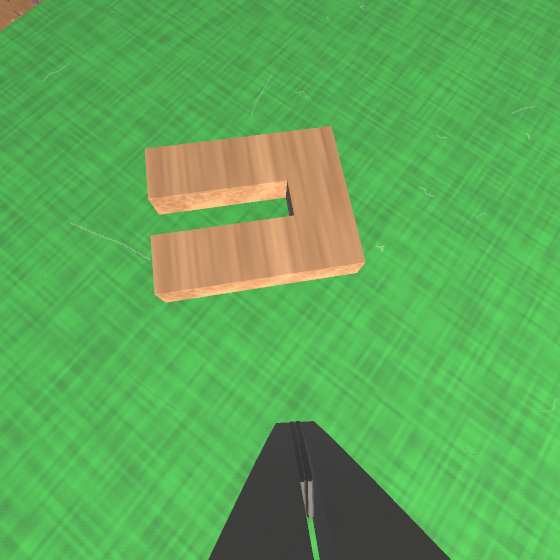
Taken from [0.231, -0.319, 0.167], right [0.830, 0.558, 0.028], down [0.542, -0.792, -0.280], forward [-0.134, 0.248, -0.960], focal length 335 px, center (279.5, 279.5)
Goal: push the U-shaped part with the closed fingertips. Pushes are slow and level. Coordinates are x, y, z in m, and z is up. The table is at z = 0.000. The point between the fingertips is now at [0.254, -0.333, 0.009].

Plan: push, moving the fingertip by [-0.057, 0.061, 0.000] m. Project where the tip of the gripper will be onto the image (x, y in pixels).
[265, 257]

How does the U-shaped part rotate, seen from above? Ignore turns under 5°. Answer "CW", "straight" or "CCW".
straight
